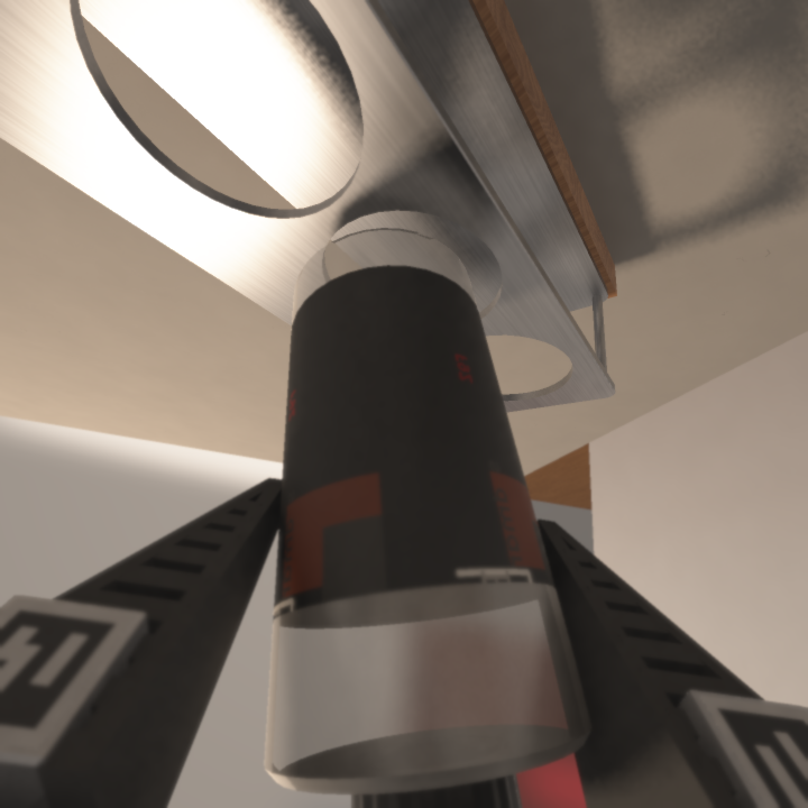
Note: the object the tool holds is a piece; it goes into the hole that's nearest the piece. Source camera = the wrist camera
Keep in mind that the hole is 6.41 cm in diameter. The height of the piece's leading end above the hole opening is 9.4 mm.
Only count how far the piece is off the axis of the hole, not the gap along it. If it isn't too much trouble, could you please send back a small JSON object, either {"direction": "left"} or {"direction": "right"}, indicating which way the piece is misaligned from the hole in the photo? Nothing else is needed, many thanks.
{"direction": "left"}
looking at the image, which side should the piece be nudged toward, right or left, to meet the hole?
right
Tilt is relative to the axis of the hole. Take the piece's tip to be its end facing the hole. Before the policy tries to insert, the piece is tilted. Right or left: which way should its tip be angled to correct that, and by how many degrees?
Right, 12 degrees
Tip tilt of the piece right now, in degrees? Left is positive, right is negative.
+12°
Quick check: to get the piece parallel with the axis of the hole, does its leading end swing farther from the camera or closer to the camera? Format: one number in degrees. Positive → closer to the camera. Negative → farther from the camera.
11
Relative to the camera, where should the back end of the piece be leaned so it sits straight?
Away from the camera
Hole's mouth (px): [410, 285]
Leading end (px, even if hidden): [383, 302]
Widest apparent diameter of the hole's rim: 181 px
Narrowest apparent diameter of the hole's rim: 121 px
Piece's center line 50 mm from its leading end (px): [396, 427]
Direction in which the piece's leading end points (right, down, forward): [-0.10, -0.84, 0.54]
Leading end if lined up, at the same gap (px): [407, 306]
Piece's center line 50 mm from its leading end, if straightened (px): [358, 437]
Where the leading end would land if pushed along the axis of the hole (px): [387, 281]
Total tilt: 16 deg
